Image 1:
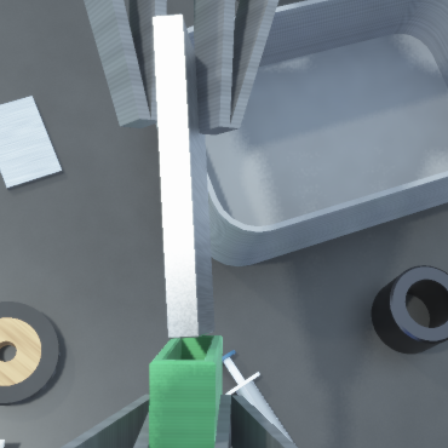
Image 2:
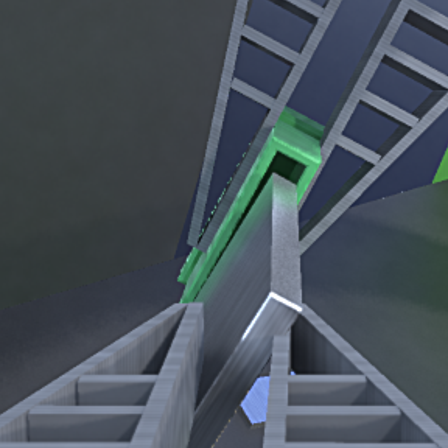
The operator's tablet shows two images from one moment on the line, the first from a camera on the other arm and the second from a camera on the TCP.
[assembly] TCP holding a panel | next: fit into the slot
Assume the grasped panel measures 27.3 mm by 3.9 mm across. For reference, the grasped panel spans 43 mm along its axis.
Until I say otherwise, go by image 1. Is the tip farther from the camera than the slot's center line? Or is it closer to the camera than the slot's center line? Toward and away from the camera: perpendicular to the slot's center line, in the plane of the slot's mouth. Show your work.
Image 1: tip at (194,334), slot at (191,346)
Image 2: tip at (238,252), slot at (247,239)
Let g be the gap along the axis, d the offset away from image 1's camera, and s the offset to the right in image 1
s ≈ 0.5 mm
In image 1 it looks 1.7 mm out along the axis: 0.99 g + 0.12 d = 1.7
In image 2 it looks 2.2 mm out along the axis: 0.27 g + 0.94 d - 0.22 s = 2.2
Solving: g = 1.5 mm, d = 2.0 mm
Answer: farther
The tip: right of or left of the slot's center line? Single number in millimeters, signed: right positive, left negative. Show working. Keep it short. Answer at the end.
Tip at (194,334), slot at (191,346)
Gap along the axis ≈ 1.4 mm
Pushed straight in, it lands at (194,344)
Its miss has a component of 3.1 px right
Scale that way ≈ 6.85 px/mm
Offset = 3.1 / 6.85 = 0.5 mm
Answer: 0.5
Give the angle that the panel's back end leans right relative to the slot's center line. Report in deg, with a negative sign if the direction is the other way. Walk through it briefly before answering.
Tip at (194,334)
30 mm back along its center line: (184,134)
If it were straight, that would be at (196,131)
The difference has a component of 12.5 px left
At about 6.77 px/mm, that's 12.5 / 6.77 = 1.8 mm
Its back end leans asin(1.8 / 30) = 3° that way, so its tip points right
Answer: -3
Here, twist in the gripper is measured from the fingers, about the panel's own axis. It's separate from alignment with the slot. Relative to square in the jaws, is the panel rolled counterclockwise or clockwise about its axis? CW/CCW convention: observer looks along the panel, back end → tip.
clockwise
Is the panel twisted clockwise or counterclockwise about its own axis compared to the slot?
clockwise
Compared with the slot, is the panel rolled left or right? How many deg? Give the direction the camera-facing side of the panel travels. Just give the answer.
left, 2°
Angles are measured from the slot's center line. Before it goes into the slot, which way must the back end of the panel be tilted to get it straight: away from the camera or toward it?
The back end must be tilted 5° toward the camera.
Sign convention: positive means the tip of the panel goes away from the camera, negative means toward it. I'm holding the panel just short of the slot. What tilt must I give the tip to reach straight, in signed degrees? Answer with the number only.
5
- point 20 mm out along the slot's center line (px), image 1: (192,208)
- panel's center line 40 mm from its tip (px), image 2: (224,386)
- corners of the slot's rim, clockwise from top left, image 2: (277,150), (306,166), (218,326), (189,311)
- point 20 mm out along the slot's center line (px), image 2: (239,280)
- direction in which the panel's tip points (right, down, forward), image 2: [-0.04, -0.28, 0.96]
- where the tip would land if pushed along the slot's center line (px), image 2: (239,250)
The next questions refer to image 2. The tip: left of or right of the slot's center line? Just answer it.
left
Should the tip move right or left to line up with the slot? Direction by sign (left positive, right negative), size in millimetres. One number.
-0.9
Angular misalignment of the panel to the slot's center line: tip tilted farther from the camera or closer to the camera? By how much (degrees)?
closer, 5°
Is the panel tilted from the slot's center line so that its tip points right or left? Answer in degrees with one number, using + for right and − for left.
-2
